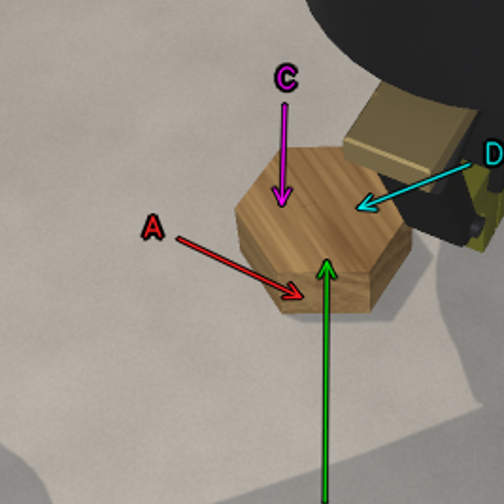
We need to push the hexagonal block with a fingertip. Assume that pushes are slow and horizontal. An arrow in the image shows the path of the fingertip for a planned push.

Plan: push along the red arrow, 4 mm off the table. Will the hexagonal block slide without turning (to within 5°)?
No.
